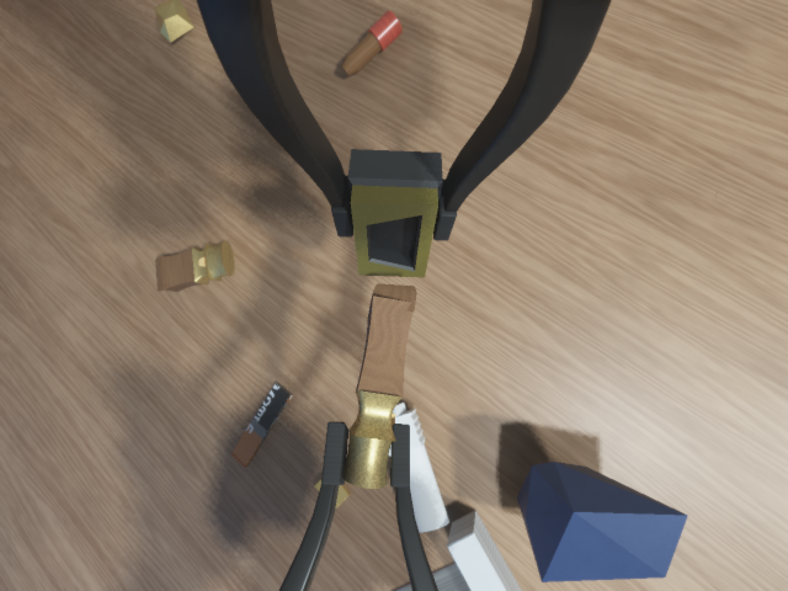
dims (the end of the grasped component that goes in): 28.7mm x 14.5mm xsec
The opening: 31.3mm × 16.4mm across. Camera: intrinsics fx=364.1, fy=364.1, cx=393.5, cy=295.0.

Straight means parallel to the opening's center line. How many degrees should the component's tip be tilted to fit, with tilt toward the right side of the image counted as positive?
-6°

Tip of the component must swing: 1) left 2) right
1

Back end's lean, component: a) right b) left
b

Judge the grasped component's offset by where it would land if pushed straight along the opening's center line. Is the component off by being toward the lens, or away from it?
Away from the lens, 12.9 mm.

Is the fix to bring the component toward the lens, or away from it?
Toward the lens, 12.9 mm.

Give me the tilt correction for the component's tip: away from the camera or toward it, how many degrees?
Away from the camera, 11°
